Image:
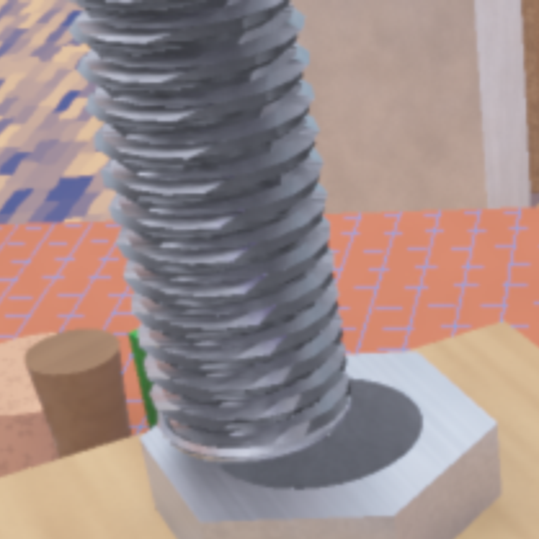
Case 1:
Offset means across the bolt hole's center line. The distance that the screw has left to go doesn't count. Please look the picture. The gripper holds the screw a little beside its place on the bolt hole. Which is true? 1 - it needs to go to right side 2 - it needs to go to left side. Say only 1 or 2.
1
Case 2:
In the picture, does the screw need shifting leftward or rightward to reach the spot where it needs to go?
It needs shifting rightward.
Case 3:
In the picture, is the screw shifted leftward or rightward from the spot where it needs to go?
It's shifted leftward.
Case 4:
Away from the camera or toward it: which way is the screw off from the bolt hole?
away
